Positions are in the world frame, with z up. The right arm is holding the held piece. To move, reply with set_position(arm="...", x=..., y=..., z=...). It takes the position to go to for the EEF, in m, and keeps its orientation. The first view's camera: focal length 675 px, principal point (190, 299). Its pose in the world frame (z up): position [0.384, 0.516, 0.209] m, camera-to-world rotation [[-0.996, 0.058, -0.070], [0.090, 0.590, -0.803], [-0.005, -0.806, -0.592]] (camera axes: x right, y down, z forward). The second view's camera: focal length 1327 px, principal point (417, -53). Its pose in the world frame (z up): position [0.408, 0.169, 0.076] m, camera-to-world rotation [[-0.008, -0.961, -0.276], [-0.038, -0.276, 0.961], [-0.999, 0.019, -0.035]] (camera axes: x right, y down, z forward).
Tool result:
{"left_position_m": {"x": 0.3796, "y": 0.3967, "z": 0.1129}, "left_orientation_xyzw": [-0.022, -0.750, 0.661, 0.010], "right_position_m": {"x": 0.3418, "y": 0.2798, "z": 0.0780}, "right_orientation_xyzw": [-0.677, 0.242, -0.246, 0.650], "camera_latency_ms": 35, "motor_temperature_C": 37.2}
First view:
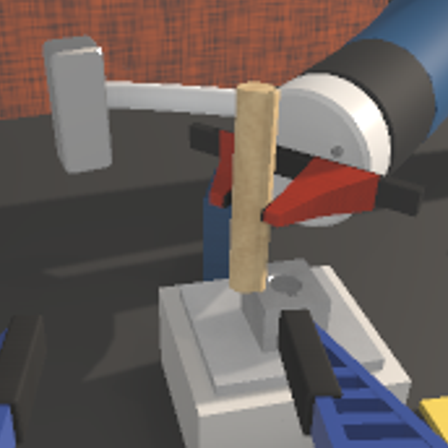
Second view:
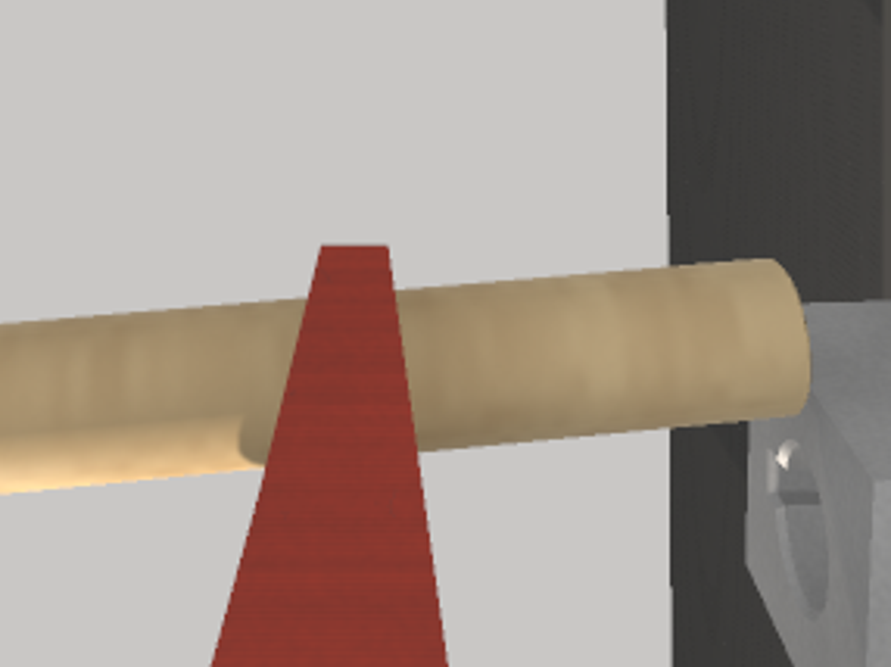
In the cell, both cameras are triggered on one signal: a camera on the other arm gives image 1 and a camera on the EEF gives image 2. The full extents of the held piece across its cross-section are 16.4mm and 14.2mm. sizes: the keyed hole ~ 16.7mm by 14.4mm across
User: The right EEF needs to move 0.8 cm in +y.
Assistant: set_position(arm="right", x=0.3418, y=0.2878, z=0.0780)
